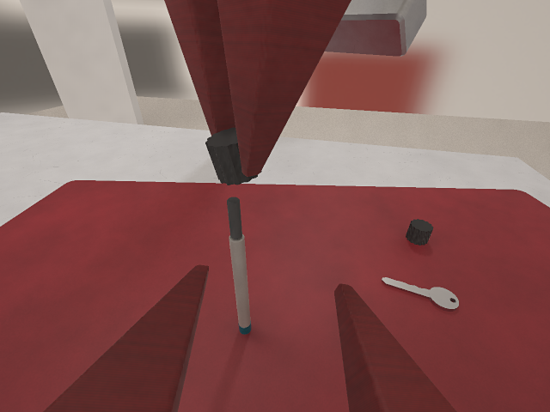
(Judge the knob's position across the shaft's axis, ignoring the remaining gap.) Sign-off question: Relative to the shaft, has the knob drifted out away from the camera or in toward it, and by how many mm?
Out away from the camera, 2 mm
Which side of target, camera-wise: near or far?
Far.
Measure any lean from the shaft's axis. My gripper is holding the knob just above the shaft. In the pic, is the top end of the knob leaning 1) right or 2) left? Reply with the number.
2
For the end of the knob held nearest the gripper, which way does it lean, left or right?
left
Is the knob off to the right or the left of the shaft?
It's off to the right.
